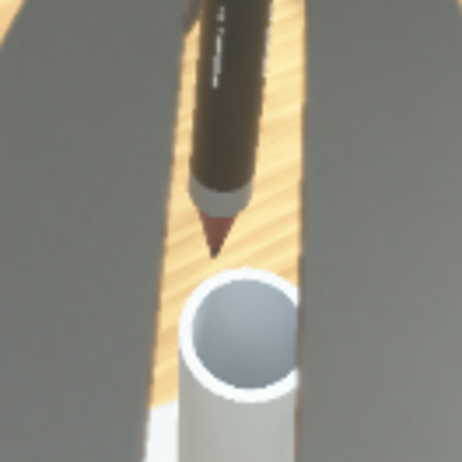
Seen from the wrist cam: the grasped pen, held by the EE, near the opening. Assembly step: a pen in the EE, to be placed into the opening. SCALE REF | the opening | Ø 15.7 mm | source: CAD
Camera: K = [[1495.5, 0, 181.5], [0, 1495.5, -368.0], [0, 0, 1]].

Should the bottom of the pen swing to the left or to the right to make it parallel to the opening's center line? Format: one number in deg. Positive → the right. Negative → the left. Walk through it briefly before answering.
Bottom at (213, 255)
30 mm back along its center line: (227, 113)
If it were straight, that would be at (219, 111)
The difference has a component of 7.7 px to the right
At about 8.51 px/mm, that's 7.7 / 8.51 = 0.9 mm
Its rear end leans asin(0.9 / 30) = 2° that way, so its bottom points to the left
Final answer: +2
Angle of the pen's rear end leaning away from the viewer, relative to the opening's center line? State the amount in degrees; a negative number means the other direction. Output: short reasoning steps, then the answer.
Bottom at (213, 255)
30 mm back along its center line: (227, 113)
If it were straight, that would be at (219, 111)
The difference has a component of 1.6 px toward the viewer
At about 7.19 px/mm, that's 1.6 / 7.19 = 0.2 mm
Its rear end leans asin(0.2 / 30) = 0° that way
Final answer: 0
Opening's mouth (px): (248, 332)
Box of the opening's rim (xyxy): [190, 278, 305, 389]
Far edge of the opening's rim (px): (250, 279)
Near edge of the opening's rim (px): (245, 389)
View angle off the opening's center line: 29°
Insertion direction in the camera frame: [-0.01, 0.81, 0.59]
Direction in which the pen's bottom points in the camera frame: [-0.04, 0.80, 0.59]
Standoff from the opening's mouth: 18.4 mm
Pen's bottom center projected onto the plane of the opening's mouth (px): (210, 331)
